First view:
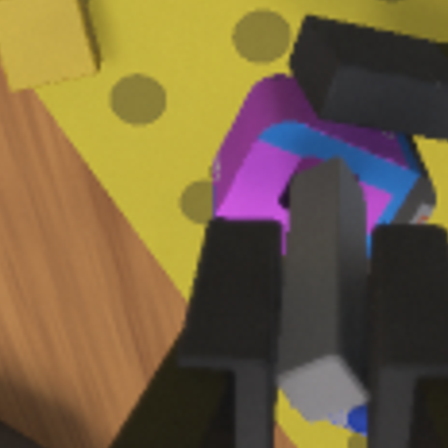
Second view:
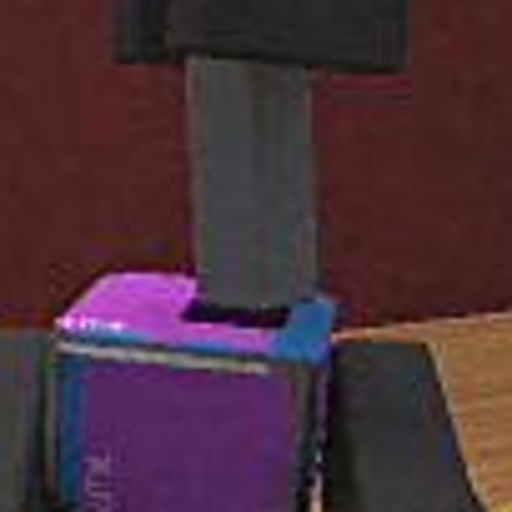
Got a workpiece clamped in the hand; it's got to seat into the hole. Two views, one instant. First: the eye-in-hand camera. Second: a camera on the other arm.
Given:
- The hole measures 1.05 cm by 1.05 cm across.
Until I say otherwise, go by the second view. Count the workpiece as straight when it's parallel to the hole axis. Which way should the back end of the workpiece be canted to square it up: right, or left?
It should be canted right.
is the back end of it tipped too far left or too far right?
left
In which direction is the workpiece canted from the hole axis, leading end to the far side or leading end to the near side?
Near side
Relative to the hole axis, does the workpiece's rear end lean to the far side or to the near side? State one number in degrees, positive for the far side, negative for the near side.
6
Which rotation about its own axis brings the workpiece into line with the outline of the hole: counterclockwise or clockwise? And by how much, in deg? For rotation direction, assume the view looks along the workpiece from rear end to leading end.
33 degrees counterclockwise
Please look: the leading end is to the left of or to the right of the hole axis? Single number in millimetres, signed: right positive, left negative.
2.0
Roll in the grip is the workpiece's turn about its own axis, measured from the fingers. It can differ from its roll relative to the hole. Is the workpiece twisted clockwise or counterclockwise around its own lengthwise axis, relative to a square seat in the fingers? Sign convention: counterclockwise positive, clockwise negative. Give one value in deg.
31
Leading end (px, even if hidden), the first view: [328, 186]
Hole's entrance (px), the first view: [318, 191]
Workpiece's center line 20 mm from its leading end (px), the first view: [326, 264]
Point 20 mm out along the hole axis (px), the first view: [334, 260]
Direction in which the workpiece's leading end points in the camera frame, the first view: [0.04, -0.60, 0.80]
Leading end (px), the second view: [257, 303]
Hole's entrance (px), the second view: [236, 312]
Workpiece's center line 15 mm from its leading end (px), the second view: [251, 153]
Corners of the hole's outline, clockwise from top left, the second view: [193, 295], [293, 305], [284, 331], [176, 320]
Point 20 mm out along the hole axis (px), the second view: [251, 115]
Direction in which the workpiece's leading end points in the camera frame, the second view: [0.05, 0.98, 0.21]
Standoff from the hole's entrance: 1.3 mm
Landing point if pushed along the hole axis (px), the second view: [256, 316]
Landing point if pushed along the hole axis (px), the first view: [327, 182]
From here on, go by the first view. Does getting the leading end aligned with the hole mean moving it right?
No
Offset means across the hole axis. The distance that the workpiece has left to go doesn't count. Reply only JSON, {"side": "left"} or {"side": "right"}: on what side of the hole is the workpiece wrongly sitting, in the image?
{"side": "right"}
